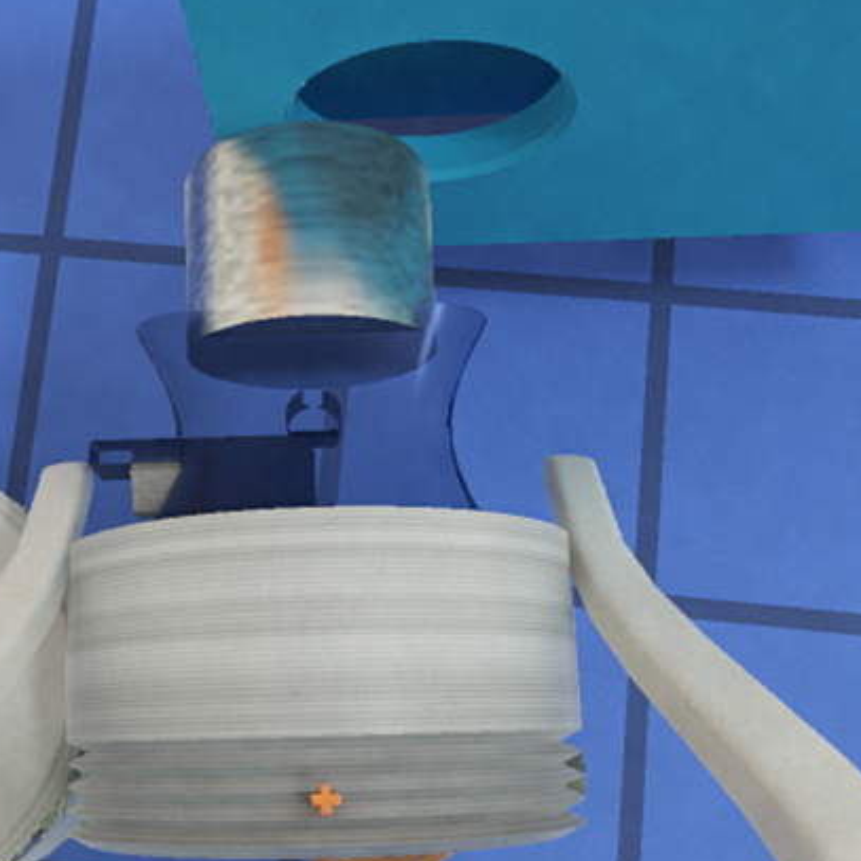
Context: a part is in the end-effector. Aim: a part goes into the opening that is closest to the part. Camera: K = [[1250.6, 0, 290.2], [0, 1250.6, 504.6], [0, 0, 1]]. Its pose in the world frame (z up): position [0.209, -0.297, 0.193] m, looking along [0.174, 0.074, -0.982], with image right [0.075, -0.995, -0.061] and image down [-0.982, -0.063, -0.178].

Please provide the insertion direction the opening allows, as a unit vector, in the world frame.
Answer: [1.00, 0.09, 0.00]

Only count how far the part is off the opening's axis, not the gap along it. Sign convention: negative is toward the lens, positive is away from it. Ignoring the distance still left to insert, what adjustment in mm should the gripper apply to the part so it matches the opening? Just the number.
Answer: -12.8

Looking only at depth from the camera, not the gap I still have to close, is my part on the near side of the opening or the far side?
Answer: It's on the far side.

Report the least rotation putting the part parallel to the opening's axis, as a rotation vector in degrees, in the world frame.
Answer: [0, 0, -1]

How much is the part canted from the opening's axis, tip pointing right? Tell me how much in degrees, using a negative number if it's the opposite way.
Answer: -1

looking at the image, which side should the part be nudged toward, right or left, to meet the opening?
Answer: right

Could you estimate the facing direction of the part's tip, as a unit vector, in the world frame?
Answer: [0.99, 0.10, 0.00]

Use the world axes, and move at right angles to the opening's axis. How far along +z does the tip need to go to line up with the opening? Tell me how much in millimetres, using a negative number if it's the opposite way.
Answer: 12.9

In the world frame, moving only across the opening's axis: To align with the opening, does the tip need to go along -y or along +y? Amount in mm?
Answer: 14.5 mm -y

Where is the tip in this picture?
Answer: (306, 176)

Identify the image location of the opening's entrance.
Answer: (428, 119)

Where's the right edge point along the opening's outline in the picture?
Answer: (566, 113)

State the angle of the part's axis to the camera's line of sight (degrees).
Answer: 65

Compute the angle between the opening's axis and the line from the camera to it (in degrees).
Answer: 63

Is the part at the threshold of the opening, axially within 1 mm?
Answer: Yes

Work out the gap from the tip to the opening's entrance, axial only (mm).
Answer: 0.3

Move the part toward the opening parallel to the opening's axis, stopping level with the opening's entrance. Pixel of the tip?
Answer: (306, 174)
